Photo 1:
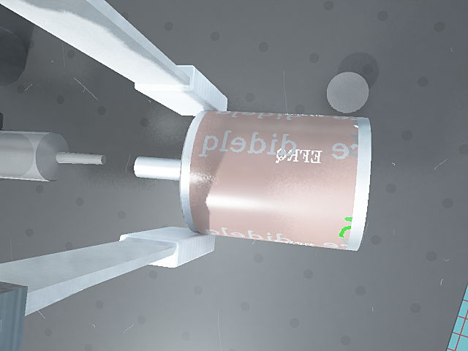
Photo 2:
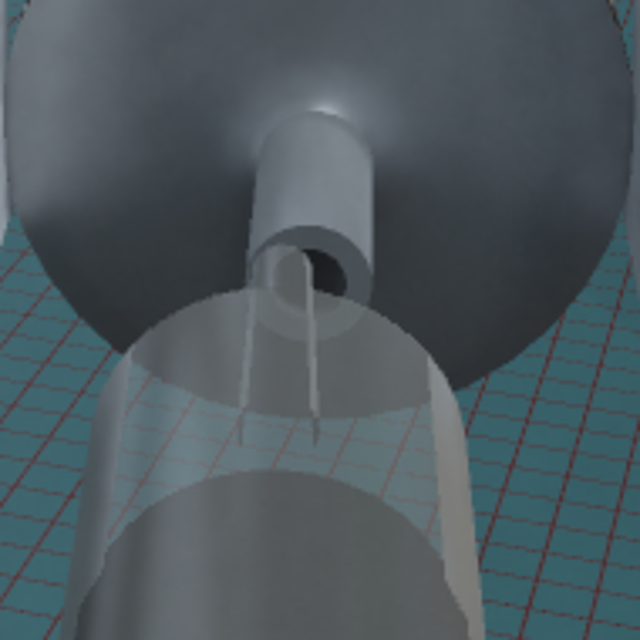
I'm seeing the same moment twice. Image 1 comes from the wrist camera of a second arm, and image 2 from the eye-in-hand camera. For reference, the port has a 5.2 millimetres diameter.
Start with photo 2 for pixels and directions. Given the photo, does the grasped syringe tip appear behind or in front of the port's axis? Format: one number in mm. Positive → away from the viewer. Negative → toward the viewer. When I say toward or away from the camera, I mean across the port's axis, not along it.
-6.5

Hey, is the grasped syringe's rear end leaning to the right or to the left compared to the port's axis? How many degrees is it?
Right, 1 degree

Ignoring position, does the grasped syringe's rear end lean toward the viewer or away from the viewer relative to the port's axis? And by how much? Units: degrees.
Away, 1 degree
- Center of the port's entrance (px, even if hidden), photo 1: [139, 166]
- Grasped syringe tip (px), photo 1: [103, 159]
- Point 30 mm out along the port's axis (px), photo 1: [75, 161]
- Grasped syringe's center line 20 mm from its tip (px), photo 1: [61, 157]
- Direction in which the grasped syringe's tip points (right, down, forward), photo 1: [0.97, 0.06, -0.23]
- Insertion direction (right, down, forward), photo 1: [0.98, 0.08, -0.21]
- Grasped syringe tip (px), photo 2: [282, 271]
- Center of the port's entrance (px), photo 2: [308, 283]
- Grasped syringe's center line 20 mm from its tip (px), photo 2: [278, 423]
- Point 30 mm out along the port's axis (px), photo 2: [296, 495]
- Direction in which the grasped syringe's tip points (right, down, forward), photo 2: [0.03, -0.38, 0.92]
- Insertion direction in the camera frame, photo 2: [0.05, -0.36, 0.93]
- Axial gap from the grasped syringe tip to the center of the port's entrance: 12.7 mm
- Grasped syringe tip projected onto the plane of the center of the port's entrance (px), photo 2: [288, 194]
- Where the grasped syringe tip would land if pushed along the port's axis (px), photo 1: [132, 161]

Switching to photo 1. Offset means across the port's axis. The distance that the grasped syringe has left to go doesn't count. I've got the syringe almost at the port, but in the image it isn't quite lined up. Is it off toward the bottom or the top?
top
